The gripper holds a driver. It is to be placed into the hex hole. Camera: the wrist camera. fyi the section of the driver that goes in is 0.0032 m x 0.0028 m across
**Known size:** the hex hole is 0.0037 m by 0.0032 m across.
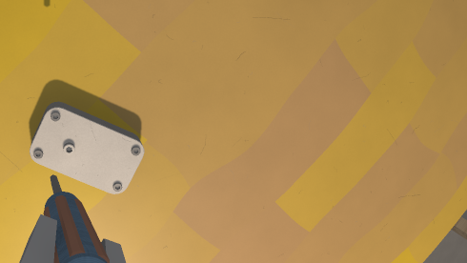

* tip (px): (53, 178)
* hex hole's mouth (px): (69, 149)
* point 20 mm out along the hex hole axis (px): (69, 162)
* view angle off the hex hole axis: 17.8°
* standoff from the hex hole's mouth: 56.3 mm
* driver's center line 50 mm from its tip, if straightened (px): (49, 234)
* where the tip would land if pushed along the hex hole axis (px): (56, 139)
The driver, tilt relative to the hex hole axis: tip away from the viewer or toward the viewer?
away
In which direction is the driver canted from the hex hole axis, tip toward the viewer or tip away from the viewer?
away
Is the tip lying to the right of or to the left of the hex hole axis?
left
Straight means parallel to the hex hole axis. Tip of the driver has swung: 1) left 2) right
1
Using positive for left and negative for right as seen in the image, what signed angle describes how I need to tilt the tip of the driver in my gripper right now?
-4.7°
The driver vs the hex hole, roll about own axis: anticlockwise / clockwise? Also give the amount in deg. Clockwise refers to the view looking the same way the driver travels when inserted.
Can't tell exactly from this view: probably between 35.0° clockwise and 6.0° anticlockwise. I'd look again from closer, or from another side.
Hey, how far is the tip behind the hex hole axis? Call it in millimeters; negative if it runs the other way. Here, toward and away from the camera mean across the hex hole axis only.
-5.5
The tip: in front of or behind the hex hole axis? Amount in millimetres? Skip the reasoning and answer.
in front, 5.5 mm
